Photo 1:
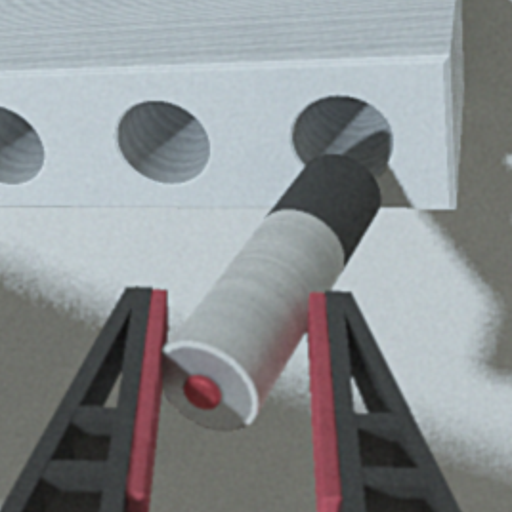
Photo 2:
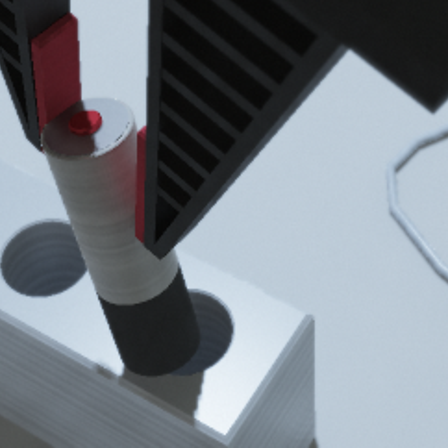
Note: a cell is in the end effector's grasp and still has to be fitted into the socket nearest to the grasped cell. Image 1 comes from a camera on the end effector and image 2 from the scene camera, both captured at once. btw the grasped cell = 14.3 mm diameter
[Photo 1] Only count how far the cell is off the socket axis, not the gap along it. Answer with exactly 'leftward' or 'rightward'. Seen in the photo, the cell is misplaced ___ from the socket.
rightward

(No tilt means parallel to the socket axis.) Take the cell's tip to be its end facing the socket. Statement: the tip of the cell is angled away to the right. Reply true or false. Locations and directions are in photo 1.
true

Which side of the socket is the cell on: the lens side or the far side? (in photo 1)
the far side

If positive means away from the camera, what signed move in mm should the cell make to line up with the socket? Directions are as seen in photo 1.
-6.3 mm

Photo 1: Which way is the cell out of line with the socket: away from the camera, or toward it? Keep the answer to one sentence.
It is out of line away from the camera.
